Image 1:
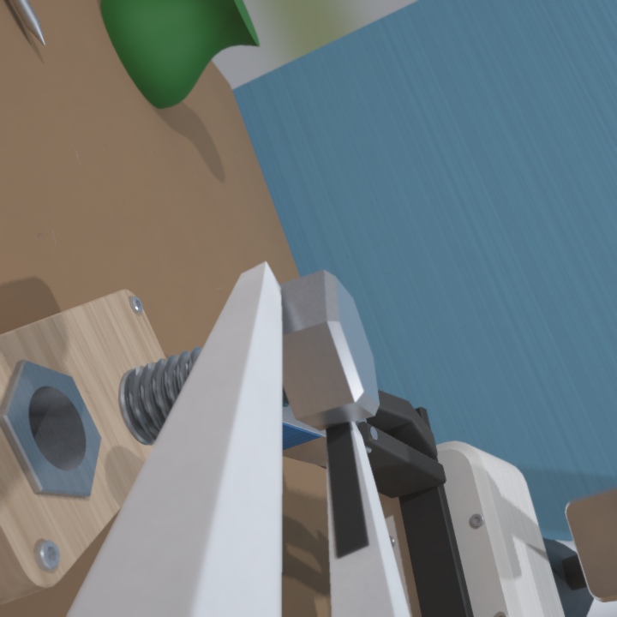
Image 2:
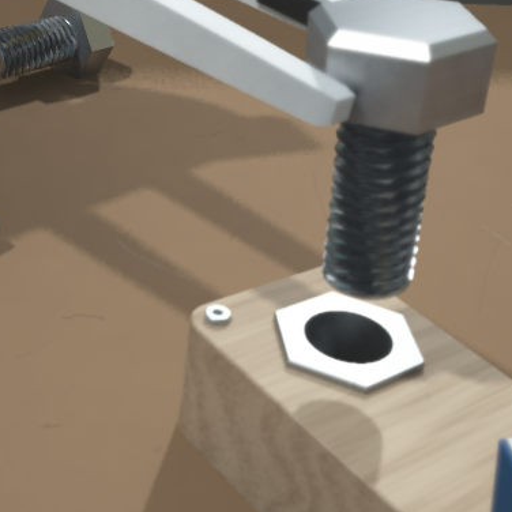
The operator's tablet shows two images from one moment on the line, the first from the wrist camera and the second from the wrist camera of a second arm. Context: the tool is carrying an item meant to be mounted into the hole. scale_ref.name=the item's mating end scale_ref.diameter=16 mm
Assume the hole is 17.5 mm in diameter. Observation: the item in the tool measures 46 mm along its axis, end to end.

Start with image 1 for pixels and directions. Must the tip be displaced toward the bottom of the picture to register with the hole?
No
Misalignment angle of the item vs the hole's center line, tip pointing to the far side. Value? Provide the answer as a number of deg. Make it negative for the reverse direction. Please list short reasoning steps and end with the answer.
If it were straight, the item would be seen about 64° from end-on
It's seen about 61° from end-on
Its tail end leans 64 - 61 = 3° to the near side, so its tip points to the far side
So: 3
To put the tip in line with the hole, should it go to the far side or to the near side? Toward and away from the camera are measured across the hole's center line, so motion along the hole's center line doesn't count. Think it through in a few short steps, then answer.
Image 1: tip at (139, 407), hole at (58, 427)
Image 2: tip at (366, 277), hole at (348, 336)
Let g be the gap along the axis, d the offset away from image 1's camera, and s the offset downward in image 1
s ≈ 2.2 mm
In image 1 it looks 15.0 mm out along the axis: 0.85 g + 0.53 d = 15.0
In image 2 it looks 10.8 mm out along the axis: 0.83 g - 0.42 d - 0.38 s = 10.8
Solving: g = 15.6 mm, d = 3.2 mm
So: Near side
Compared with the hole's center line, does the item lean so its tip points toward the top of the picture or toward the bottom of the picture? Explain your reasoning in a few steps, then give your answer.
Tip at (139, 407)
30 mm back along its center line: (278, 365)
If it were straight, that would be at (276, 352)
The difference has a component of 12.7 px toward the bottom of the picture
At about 5.31 px/mm, that's 12.7 / 5.31 = 2.4 mm
Its tail end leans asin(2.4 / 30) = 5° that way, so its tip points toward the top of the picture
So: Up
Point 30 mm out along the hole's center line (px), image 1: (193, 373)
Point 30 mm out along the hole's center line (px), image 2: (383, 195)
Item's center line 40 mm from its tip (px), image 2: (396, 53)
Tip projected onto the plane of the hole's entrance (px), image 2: (348, 348)
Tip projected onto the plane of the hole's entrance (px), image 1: (71, 434)
